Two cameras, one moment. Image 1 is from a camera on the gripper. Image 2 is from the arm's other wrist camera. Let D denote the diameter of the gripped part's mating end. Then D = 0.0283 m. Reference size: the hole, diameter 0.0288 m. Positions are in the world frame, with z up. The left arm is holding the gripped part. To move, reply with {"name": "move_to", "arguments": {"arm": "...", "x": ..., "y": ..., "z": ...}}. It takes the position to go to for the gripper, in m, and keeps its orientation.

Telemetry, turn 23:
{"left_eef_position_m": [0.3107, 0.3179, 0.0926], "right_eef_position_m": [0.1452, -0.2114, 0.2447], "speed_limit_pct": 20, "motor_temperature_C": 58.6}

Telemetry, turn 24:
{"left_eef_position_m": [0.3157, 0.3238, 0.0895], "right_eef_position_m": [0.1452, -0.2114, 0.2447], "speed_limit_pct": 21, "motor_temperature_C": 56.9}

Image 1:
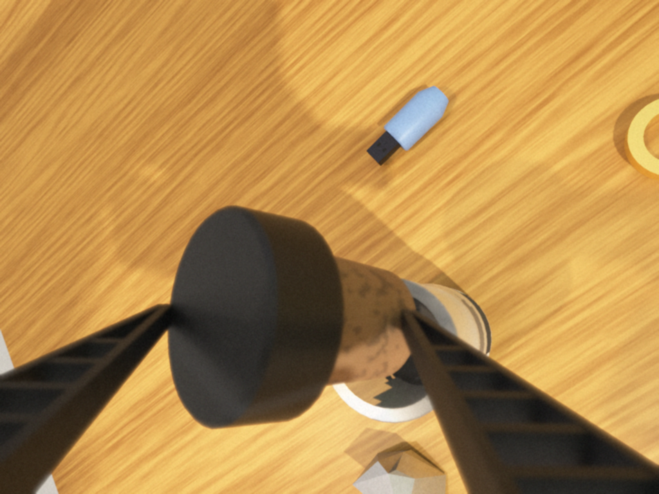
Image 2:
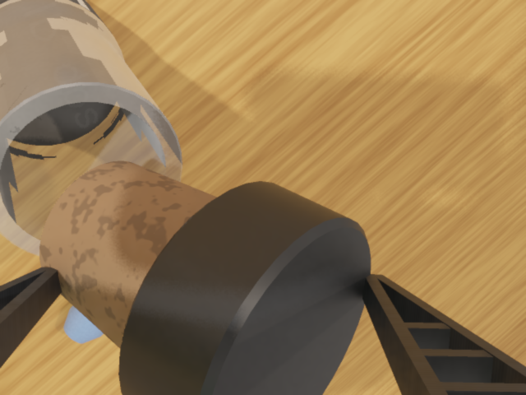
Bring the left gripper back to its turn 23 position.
{"name": "move_to", "arguments": {"arm": "left", "x": 0.3107, "y": 0.3179, "z": 0.0926}}
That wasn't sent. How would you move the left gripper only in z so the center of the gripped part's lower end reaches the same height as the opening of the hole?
{"name": "move_to", "arguments": {"arm": "left", "x": 0.3157, "y": 0.3238, "z": 0.0821}}
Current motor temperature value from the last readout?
56.9 C
